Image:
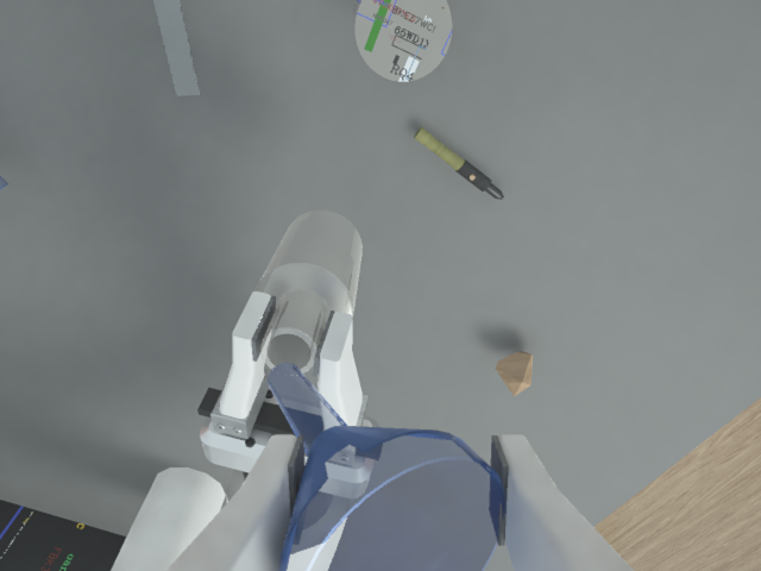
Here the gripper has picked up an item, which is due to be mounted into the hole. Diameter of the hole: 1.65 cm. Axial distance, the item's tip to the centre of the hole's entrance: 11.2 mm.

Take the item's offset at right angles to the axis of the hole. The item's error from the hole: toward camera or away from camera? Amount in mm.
Away from camera, 2.9 mm.
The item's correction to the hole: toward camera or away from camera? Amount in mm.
Toward camera, 2.9 mm.
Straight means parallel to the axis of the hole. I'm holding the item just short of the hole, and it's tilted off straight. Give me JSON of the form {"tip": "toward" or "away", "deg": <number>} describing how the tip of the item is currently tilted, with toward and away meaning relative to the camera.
{"tip": "away", "deg": 13.7}
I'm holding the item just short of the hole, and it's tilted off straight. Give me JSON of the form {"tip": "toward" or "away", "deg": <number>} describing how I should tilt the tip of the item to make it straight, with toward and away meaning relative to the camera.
{"tip": "toward", "deg": 13.7}
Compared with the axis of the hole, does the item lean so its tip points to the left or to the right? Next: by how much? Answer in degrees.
left, 27.6 deg
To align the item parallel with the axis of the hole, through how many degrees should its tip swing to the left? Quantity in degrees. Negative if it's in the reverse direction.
-27.6
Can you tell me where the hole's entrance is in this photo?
(288, 352)
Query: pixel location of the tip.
(283, 377)
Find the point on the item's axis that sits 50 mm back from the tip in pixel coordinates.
(344, 464)
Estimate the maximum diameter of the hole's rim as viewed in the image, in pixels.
45 px
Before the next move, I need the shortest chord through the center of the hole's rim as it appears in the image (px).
36 px
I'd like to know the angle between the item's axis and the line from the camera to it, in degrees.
36.0 deg
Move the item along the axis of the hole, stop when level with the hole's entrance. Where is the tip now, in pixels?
(289, 359)
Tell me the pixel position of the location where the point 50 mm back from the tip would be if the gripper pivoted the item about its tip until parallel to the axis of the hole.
(248, 488)
